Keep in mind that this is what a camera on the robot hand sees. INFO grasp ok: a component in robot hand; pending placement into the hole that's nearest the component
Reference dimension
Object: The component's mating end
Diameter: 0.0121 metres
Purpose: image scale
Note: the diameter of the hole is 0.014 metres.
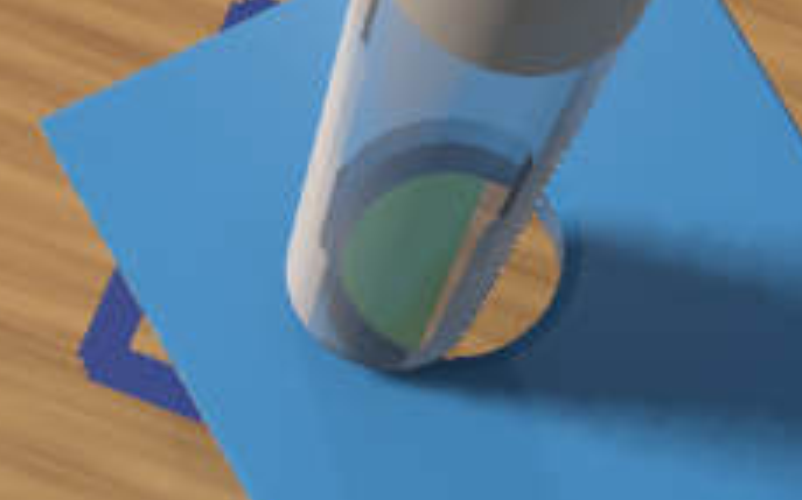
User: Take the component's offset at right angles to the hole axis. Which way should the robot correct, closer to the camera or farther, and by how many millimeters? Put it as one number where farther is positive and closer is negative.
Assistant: +2.5 mm
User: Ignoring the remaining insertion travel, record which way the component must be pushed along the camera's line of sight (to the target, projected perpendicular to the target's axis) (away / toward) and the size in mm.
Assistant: Away, 2.5 mm
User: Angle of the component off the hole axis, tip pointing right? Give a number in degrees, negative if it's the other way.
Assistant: -9
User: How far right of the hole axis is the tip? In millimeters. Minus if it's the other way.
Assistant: -4.1
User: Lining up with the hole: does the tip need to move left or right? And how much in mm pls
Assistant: 4.1 mm right
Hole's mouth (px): [450, 243]
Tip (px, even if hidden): [384, 278]
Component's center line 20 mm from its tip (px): [430, 160]
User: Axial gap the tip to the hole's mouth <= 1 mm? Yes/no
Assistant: Yes
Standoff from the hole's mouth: 1.0 mm
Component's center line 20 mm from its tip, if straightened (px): [371, 158]
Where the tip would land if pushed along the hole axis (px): [384, 284]
